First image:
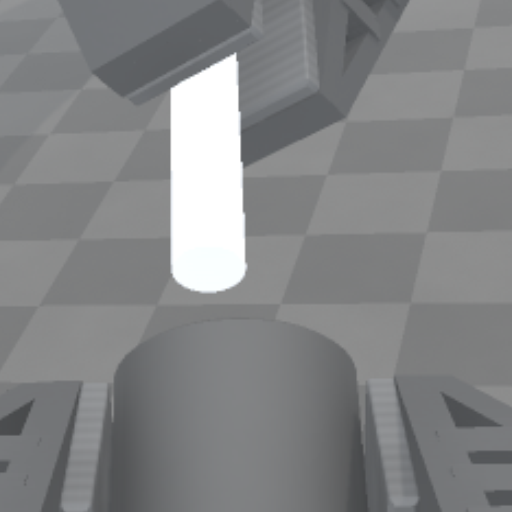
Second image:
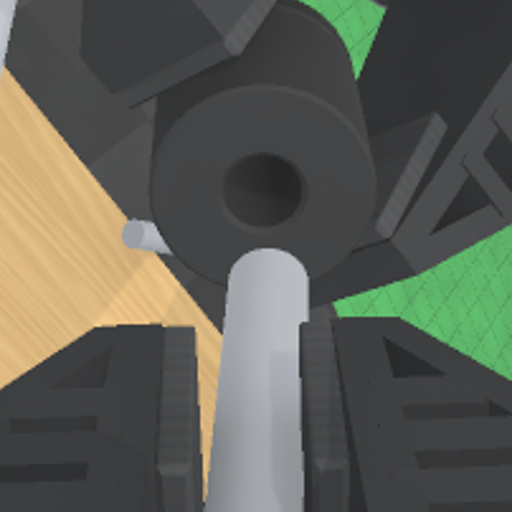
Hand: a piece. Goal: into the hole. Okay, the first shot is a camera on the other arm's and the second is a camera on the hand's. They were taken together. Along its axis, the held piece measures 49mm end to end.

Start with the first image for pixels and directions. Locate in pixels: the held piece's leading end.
(208, 269)
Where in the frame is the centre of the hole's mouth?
(235, 379)
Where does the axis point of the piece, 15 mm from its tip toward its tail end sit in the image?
(206, 154)
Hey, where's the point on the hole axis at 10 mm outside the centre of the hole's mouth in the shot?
(232, 286)
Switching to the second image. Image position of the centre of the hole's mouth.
(262, 194)
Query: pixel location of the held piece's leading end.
(268, 283)
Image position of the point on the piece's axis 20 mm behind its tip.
(260, 414)
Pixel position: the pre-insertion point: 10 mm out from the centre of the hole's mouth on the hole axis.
(265, 241)
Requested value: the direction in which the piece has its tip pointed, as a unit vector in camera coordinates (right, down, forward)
[0.02, -0.54, 0.84]
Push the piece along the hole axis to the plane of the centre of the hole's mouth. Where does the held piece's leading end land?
(264, 218)
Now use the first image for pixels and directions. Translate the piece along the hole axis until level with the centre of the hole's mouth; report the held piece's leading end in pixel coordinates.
(211, 388)
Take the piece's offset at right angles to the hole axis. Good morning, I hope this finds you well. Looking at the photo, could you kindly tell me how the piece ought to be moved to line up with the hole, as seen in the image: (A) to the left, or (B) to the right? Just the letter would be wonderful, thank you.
B
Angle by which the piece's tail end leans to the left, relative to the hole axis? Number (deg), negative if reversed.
0
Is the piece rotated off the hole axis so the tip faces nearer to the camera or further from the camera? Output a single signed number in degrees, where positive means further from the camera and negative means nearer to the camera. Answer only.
-4
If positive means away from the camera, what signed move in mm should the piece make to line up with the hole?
-1.5 mm
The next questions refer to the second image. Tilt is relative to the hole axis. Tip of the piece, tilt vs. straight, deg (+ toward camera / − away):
3°
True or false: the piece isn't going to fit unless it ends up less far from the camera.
True
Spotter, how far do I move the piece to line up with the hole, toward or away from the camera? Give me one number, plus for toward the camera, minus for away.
+2.7 mm
